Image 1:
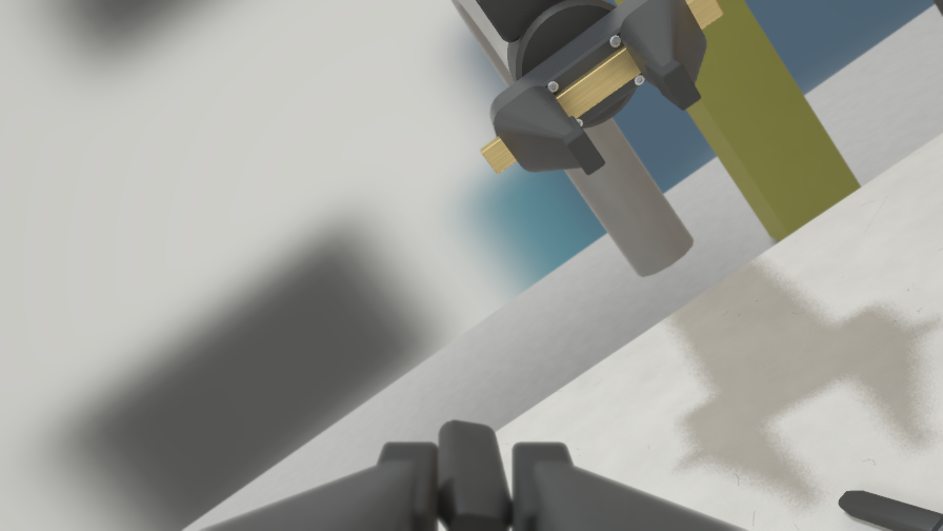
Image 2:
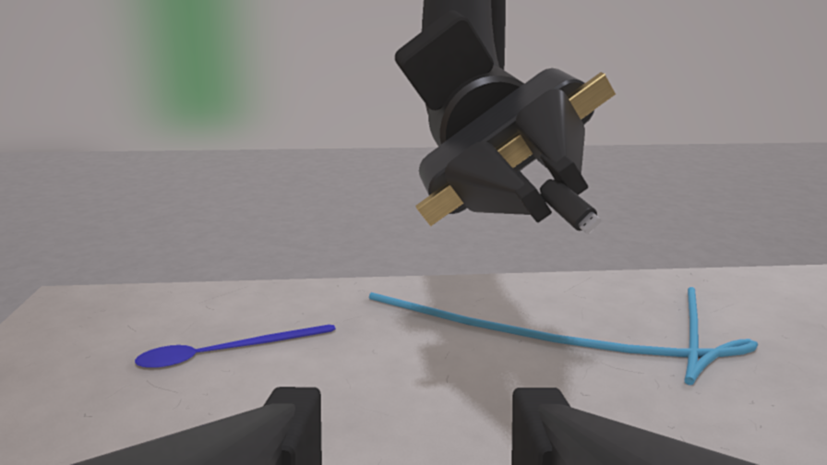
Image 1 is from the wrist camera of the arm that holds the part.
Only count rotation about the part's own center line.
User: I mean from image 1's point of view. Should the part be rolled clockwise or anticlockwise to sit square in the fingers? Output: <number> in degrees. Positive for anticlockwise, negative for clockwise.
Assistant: 10
